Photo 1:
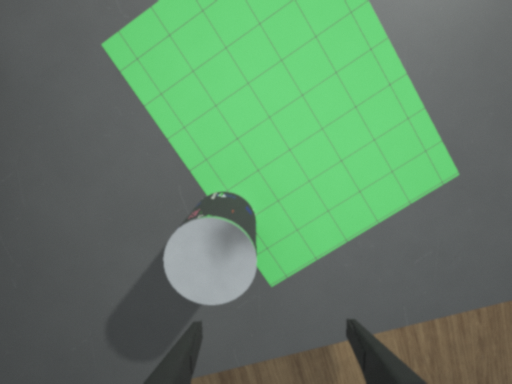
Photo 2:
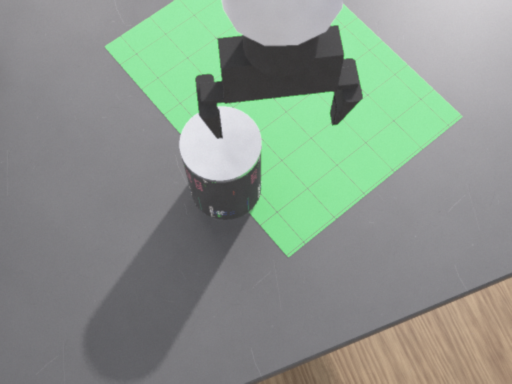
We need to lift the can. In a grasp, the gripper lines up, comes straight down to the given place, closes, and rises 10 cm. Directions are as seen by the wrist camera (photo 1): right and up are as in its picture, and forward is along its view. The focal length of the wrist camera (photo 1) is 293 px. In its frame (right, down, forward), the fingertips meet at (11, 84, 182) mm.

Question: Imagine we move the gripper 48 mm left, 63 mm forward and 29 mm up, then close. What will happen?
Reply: It's held firmly, and lifts cleanly.

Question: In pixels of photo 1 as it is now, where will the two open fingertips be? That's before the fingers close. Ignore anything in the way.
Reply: (158, 259) and (265, 257)
